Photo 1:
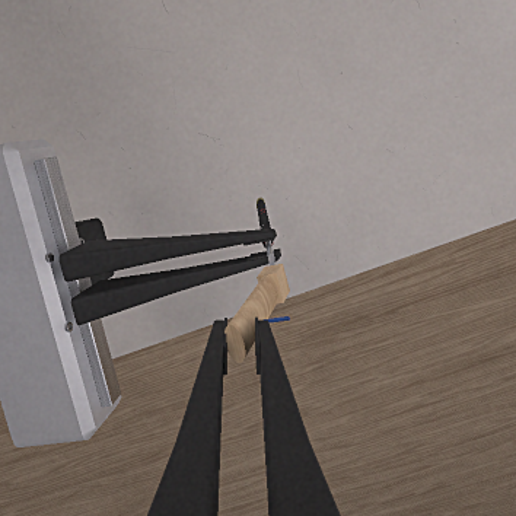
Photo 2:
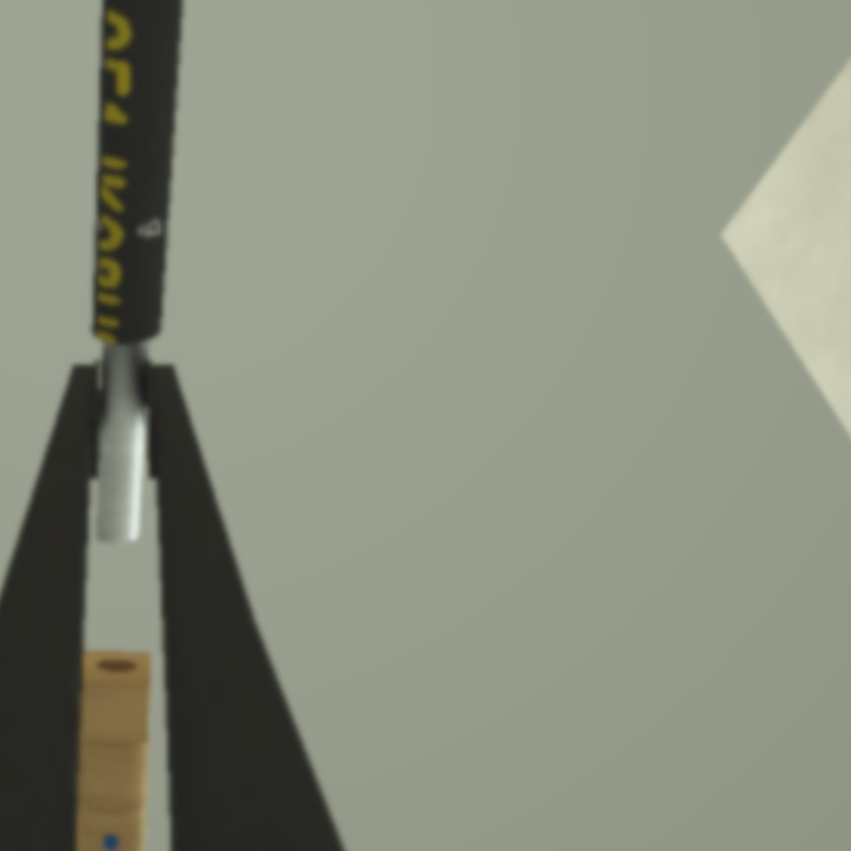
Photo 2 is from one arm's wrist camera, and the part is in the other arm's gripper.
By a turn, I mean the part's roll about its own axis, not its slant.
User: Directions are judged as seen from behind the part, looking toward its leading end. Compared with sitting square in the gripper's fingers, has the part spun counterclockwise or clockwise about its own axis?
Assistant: counterclockwise
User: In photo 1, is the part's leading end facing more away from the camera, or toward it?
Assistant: away
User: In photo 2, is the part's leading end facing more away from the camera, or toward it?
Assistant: toward
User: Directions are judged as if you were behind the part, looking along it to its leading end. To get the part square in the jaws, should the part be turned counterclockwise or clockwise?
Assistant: clockwise
